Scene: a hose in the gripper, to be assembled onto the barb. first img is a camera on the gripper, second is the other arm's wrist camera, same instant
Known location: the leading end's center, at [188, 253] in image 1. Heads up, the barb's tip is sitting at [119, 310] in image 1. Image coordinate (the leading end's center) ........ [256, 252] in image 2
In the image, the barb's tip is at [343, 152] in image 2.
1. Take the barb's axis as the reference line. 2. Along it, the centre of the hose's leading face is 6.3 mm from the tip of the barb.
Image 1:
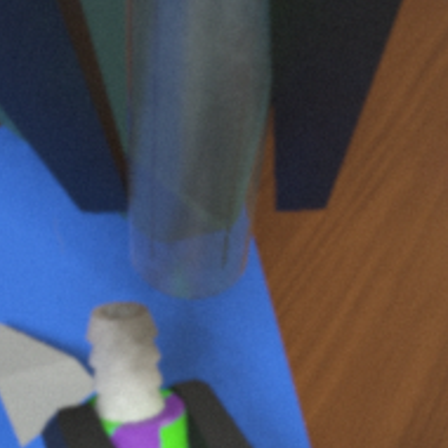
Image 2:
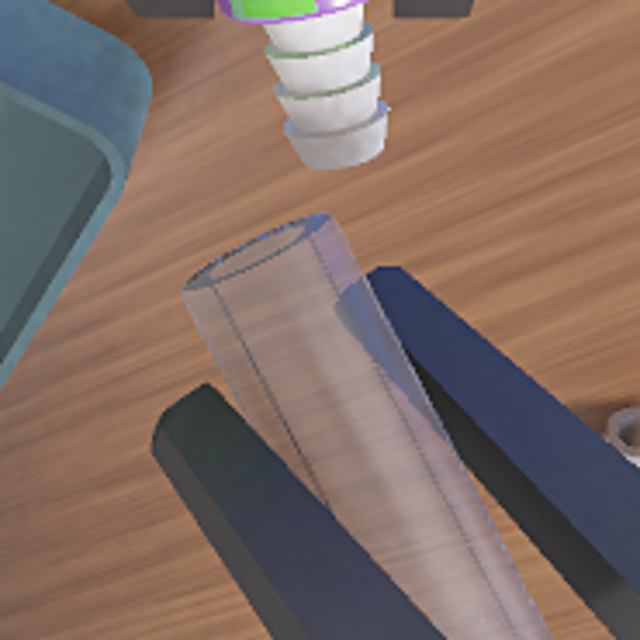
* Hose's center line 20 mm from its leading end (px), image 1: [197, 133]

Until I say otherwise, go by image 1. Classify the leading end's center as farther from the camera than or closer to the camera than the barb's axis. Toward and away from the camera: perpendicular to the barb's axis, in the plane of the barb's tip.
Farther

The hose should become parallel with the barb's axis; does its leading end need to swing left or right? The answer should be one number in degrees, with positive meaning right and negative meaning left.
4

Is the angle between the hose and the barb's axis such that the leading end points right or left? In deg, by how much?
4° left
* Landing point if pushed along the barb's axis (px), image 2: [239, 187]
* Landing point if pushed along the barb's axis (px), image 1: [191, 299]
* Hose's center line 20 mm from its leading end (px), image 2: [360, 453]

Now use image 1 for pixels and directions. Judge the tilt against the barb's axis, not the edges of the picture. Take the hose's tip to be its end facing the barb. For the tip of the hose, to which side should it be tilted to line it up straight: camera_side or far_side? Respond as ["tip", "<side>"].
["tip", "camera_side"]
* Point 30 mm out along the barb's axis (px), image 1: [93, 57]
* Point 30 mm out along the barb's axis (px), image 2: [403, 433]
